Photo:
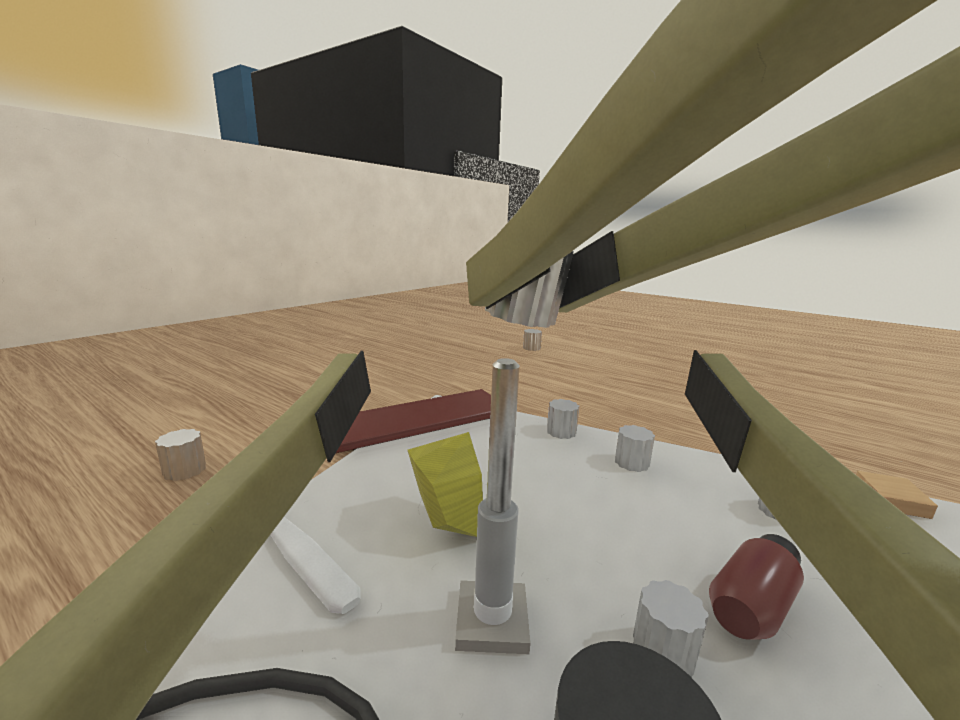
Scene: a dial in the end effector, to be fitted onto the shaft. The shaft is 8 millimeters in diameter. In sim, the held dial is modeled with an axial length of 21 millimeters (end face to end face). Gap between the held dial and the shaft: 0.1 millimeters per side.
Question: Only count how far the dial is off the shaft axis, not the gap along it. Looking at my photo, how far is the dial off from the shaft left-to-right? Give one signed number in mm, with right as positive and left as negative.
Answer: +3.2 mm
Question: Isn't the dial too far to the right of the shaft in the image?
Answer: Yes
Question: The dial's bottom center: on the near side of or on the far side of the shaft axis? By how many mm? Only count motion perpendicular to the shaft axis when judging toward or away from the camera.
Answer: far side, 1.4 mm
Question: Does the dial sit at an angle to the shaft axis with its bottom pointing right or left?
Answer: left
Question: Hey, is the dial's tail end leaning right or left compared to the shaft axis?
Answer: right
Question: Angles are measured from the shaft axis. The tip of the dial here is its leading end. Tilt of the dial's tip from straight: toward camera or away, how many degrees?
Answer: Away, 1.6°
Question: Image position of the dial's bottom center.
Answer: (519, 316)
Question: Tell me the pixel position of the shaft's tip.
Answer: (506, 361)
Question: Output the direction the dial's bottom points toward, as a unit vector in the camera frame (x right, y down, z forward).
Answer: [-0.19, 0.92, 0.34]
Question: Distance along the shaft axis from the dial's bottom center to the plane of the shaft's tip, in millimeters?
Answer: 13.4 mm
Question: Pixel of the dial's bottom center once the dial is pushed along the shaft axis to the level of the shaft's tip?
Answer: (517, 360)
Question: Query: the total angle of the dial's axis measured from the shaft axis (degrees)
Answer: 9.2°
